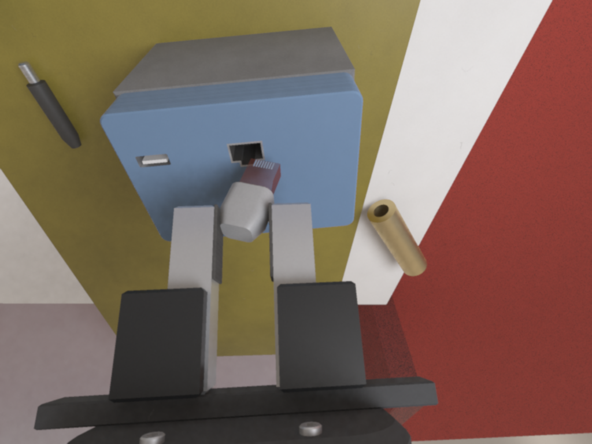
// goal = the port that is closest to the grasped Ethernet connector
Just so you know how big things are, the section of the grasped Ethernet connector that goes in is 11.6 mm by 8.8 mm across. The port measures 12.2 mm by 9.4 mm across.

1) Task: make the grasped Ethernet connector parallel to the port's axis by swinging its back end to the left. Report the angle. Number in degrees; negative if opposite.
-16
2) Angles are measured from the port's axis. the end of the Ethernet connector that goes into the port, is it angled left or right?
right
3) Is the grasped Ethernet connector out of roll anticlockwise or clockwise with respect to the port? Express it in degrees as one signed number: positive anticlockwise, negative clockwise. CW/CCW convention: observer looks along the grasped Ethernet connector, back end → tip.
-5
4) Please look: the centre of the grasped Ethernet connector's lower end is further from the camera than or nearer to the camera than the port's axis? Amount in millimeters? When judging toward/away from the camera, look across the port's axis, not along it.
further, 2.5 mm
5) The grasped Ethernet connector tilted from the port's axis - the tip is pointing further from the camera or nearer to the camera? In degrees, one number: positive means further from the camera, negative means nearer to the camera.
-12
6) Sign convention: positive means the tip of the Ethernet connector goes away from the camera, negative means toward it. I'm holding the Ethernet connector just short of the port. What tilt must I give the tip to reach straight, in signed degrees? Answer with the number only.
12
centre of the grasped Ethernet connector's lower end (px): (266, 166)
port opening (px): (246, 152)
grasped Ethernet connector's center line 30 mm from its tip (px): (239, 228)
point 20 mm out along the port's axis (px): (243, 182)
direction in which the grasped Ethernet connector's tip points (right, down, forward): [0.25, -0.78, 0.57]
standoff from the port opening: 5.5 mm
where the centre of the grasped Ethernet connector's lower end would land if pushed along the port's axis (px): (266, 159)
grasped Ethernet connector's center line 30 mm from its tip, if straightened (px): (265, 220)
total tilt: 21°
